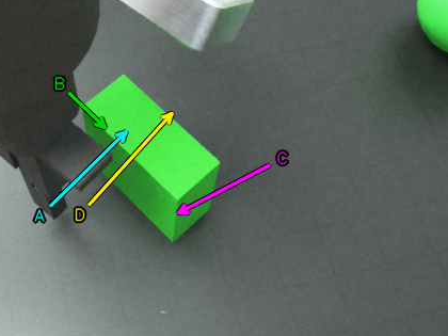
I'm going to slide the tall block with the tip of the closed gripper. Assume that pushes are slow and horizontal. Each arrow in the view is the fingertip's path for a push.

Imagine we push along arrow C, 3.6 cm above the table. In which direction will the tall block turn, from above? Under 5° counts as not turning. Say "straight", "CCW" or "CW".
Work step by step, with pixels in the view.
The push goes from (268, 165) to (178, 212).
In the view, it goes mostly left.
The center of mass is at (149, 161). Projected to the push's height, it's at (149, 156).
The push's line passes below the center of mass.
Pushing left, below the center of mass, turns it clockwise.
Answer: CW
